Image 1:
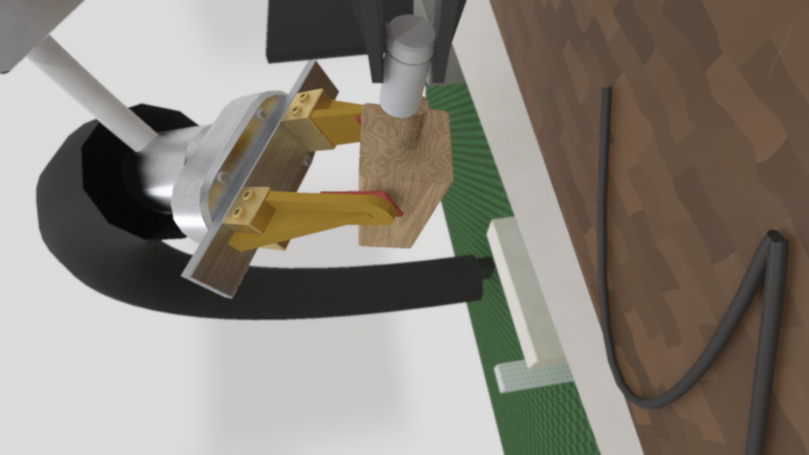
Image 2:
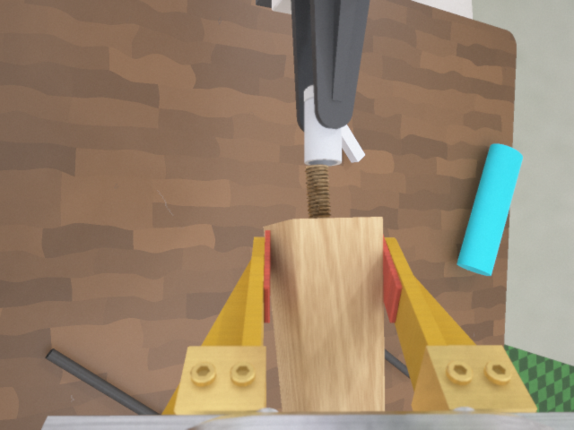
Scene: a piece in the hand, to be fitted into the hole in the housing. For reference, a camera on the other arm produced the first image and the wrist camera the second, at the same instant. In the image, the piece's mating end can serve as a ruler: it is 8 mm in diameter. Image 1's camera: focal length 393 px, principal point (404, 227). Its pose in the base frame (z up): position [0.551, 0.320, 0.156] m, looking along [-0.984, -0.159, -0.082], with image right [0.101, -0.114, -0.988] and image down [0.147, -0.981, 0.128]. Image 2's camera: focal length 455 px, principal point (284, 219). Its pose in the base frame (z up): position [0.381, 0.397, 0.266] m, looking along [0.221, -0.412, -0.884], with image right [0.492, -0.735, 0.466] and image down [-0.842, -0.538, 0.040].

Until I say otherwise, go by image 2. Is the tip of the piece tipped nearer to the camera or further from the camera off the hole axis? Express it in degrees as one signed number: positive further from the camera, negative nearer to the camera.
-1
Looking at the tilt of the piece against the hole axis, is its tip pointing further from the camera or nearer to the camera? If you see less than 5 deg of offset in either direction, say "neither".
neither
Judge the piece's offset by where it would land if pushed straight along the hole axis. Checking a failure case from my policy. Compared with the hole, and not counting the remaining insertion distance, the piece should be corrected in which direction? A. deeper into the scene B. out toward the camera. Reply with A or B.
B
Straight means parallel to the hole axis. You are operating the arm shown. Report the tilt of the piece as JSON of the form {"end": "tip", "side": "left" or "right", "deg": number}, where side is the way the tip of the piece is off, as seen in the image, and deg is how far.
{"end": "tip", "side": "left", "deg": 3}
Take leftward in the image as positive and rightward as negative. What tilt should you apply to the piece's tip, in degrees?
-3°
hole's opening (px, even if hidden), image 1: (399, 100)
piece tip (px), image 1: (416, 102)
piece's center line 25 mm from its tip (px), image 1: (403, 154)
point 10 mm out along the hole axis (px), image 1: (395, 122)
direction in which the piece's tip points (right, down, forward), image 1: [0.15, -0.43, -0.89]
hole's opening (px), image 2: (323, 162)
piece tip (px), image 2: (316, 166)
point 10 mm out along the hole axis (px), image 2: (323, 193)
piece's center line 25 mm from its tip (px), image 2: (321, 242)
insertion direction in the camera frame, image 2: [0.00, -1.00, 0.08]
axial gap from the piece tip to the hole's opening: 0 mm
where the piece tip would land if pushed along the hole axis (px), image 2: (316, 165)
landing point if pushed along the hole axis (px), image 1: (416, 102)
